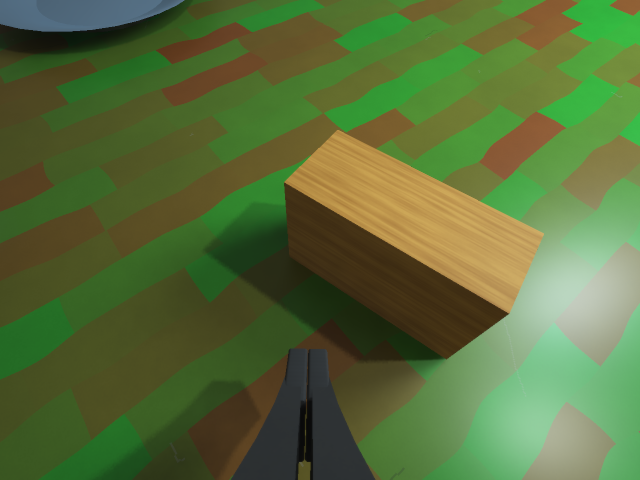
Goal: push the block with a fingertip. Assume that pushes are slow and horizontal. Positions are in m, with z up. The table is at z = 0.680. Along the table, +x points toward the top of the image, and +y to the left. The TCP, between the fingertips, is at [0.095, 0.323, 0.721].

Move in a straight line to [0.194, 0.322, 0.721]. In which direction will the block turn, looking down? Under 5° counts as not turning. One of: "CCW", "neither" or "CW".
CW

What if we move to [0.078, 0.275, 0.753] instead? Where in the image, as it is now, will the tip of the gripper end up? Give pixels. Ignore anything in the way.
[499, 421]

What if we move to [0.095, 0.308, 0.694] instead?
[343, 388]

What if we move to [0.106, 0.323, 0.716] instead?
[307, 346]
